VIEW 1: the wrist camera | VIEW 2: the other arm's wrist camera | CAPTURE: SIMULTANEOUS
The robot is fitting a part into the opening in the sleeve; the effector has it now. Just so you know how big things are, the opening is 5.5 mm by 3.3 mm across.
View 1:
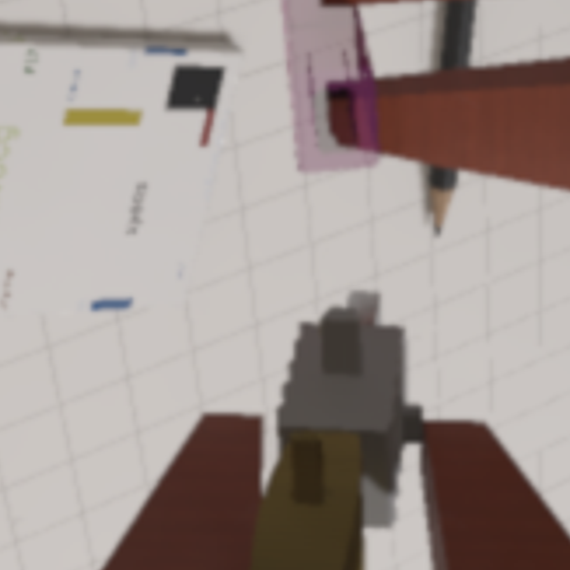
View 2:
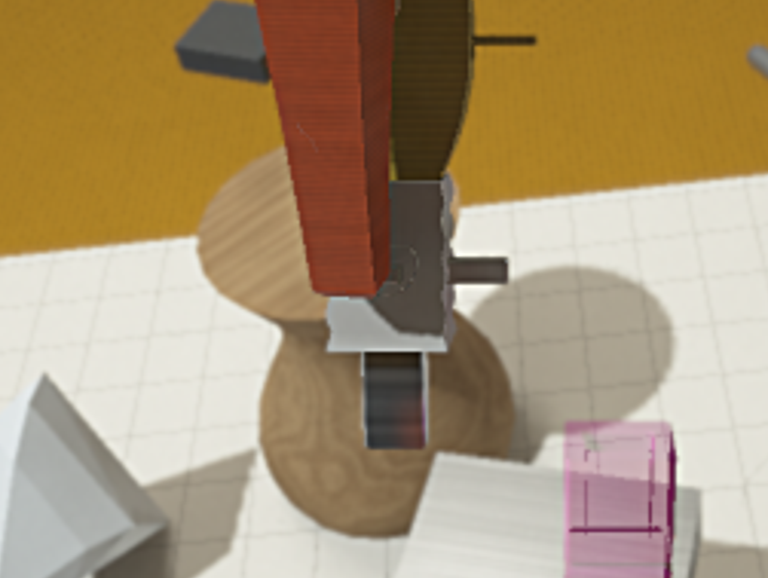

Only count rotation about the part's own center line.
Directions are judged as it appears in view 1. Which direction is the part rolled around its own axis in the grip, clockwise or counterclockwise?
Counterclockwise
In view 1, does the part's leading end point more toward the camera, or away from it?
Away
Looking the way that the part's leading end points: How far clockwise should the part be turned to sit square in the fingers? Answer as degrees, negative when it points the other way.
5
